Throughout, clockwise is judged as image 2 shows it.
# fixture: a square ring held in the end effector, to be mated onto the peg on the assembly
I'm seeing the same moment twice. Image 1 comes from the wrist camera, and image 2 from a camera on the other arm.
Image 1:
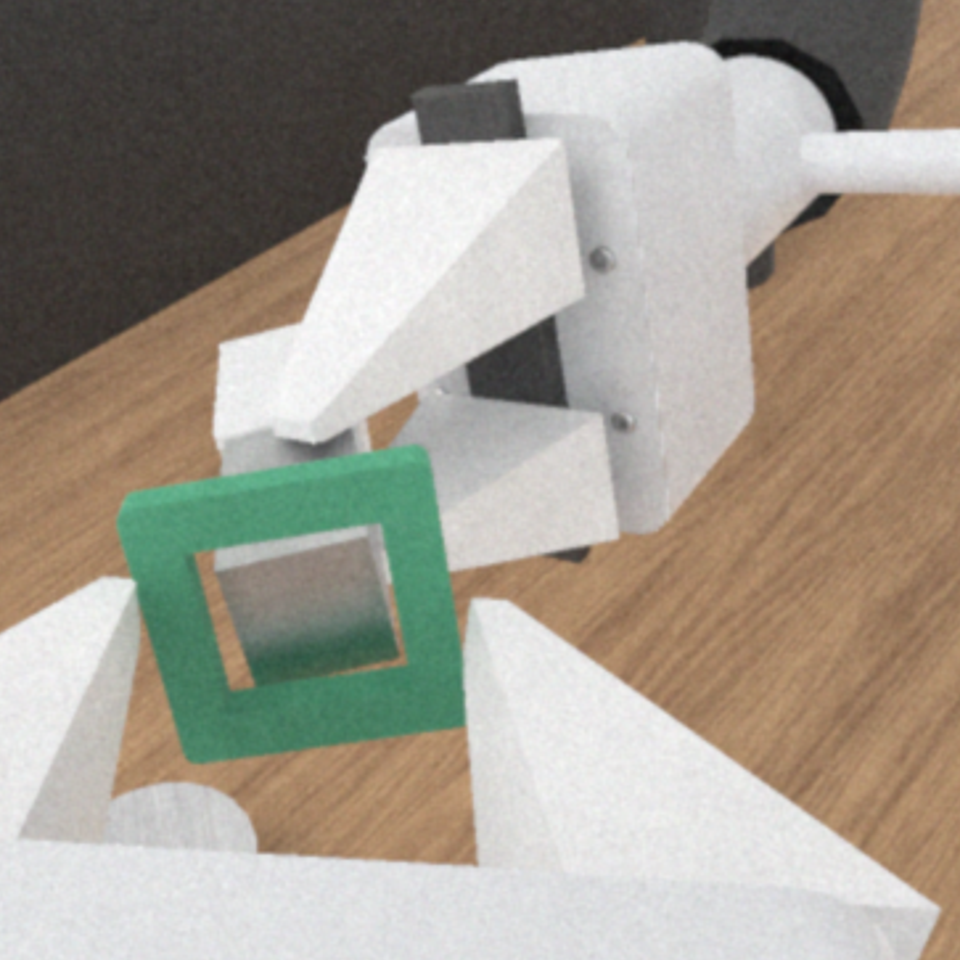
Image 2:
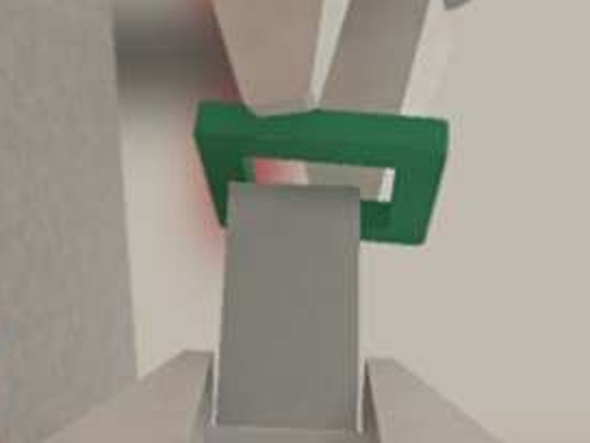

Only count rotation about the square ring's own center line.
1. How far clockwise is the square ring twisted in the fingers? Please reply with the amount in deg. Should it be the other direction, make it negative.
13.8
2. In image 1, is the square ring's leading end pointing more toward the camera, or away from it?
Away
